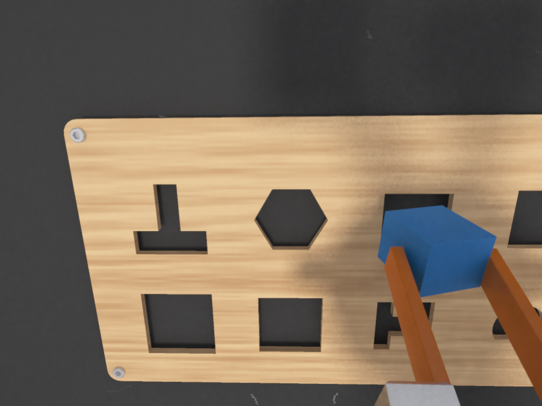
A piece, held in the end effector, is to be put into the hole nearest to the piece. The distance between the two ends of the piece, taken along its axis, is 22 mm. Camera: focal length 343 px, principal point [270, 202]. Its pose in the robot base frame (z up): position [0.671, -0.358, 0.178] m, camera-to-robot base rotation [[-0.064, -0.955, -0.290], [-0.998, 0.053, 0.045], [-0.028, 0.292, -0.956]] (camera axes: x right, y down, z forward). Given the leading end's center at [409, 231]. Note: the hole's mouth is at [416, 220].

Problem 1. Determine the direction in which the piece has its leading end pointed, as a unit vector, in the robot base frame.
[0.14, 0.28, -0.95]
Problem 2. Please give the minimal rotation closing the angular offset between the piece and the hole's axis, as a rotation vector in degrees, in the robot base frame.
[-16, 8, 0]
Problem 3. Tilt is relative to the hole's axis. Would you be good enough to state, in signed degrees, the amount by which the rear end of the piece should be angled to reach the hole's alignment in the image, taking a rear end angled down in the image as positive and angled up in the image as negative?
-7°
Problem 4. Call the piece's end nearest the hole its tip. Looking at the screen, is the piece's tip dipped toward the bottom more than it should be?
No
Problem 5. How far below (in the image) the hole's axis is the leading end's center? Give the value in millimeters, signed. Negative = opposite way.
-0.1
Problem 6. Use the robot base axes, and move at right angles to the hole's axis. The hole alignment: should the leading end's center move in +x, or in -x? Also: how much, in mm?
-x, 0.5 mm
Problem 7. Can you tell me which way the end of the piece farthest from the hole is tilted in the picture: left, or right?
Right
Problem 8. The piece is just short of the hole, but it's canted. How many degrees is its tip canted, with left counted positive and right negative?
+17°
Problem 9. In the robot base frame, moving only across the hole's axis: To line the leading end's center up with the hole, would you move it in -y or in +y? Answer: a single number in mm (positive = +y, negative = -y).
-6.5
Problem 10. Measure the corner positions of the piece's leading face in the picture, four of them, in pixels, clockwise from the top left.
[385, 211], [442, 205], [431, 249], [377, 256]
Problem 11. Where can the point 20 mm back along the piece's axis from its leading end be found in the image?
[451, 263]
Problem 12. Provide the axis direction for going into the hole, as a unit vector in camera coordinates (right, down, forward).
[0.03, -0.29, 0.96]
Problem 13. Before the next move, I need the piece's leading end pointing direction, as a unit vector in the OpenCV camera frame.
[-0.26, -0.40, 0.88]
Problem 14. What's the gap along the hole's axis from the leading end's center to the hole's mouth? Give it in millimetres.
11.5 mm
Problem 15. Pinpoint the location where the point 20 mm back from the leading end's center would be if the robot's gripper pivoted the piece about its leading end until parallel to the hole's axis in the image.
[434, 257]
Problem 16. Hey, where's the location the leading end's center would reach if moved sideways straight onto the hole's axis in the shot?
[428, 231]
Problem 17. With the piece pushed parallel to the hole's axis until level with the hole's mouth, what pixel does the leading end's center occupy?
[398, 219]
